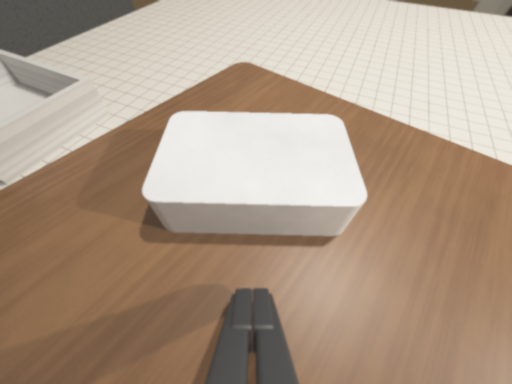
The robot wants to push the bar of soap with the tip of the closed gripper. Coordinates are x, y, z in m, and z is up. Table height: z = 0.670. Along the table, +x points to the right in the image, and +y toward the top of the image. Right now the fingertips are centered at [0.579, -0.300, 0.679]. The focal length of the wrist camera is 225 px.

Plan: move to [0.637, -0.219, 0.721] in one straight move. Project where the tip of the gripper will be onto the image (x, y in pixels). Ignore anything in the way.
[381, 81]

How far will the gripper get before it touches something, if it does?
About 0.037 m
